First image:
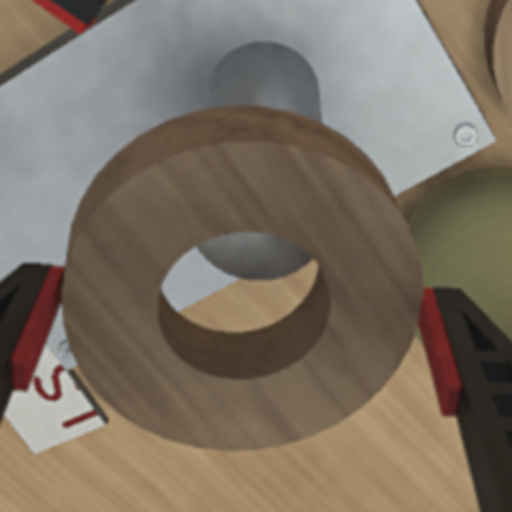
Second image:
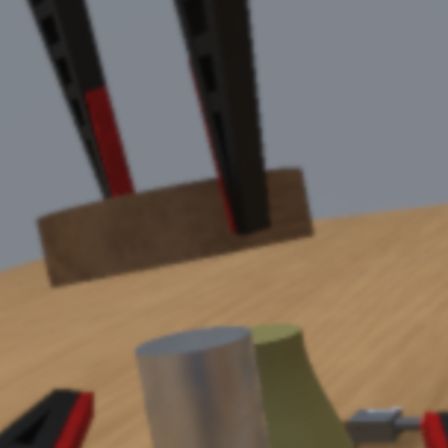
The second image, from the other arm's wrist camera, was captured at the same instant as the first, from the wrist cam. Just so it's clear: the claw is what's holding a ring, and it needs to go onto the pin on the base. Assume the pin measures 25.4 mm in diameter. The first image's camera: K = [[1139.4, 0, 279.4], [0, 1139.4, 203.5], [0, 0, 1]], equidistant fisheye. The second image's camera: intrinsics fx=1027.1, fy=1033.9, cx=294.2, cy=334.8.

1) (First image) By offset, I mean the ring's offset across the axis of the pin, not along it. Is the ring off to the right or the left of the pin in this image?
The left
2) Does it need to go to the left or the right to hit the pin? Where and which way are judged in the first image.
right
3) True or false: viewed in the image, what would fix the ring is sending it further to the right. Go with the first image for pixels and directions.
True
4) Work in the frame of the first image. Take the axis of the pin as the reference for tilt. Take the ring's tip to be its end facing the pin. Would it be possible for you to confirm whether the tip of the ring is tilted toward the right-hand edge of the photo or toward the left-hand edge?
It is tilted toward the left-hand edge.
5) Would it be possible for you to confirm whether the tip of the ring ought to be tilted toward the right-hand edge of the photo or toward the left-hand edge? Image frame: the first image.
It ought to be tilted toward the right-hand edge.
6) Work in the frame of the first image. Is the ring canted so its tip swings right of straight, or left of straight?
Left
